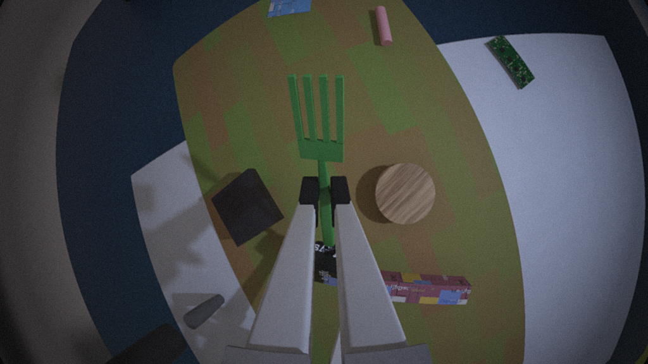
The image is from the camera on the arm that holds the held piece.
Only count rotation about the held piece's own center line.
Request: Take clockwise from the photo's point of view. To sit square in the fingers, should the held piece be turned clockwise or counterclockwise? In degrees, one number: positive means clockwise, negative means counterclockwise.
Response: -12
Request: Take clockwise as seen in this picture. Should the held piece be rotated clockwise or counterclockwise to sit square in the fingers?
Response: counterclockwise
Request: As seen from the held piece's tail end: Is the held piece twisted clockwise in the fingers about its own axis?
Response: yes
